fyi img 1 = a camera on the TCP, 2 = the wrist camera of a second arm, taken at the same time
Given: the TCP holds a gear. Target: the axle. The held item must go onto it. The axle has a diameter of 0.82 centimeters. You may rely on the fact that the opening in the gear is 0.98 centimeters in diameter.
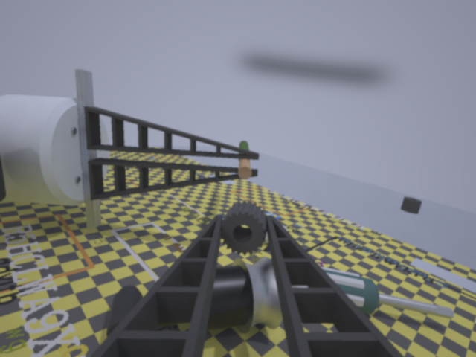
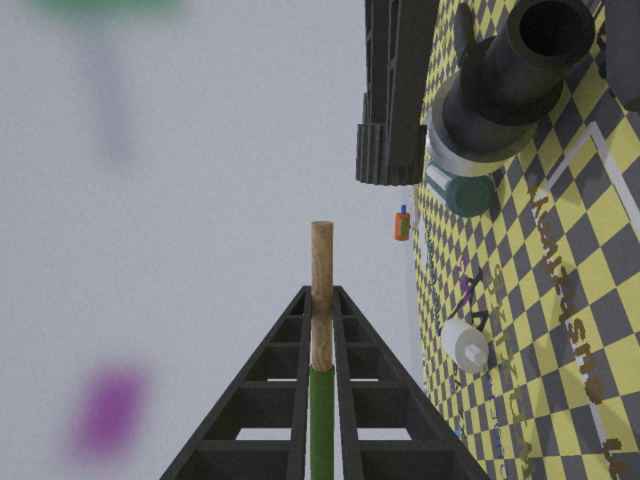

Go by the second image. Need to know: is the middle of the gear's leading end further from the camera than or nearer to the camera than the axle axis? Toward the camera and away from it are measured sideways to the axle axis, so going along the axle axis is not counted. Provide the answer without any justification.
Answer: further

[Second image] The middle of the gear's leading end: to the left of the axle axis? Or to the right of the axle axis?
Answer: right

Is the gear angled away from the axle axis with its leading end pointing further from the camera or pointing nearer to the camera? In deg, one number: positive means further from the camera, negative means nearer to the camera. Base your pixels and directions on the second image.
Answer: 7

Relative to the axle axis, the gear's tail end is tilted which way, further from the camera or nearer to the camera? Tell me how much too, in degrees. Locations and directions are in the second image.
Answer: 7° nearer

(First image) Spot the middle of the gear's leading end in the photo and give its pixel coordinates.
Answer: (246, 219)

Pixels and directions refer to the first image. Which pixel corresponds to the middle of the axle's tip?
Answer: (245, 172)

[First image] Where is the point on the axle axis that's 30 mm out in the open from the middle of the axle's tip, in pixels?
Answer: (245, 185)

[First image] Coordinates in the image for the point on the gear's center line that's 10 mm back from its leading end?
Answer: (244, 226)

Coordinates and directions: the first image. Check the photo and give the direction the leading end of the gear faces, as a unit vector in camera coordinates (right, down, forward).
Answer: [0.13, -0.22, 0.97]

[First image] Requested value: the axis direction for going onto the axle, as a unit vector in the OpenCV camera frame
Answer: [0.02, -0.23, 0.97]

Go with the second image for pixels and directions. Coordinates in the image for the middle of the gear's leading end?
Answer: (388, 180)

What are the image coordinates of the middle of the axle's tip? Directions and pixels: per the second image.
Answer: (322, 222)

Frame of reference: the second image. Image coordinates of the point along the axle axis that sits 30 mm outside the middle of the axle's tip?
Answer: (322, 137)

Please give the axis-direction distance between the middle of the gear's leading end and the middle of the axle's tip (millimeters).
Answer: 15.3

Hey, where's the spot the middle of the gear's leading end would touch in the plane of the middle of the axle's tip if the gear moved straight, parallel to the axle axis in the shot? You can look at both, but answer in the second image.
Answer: (386, 221)

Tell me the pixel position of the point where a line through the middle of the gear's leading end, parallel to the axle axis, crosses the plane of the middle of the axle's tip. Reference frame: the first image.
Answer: (246, 210)
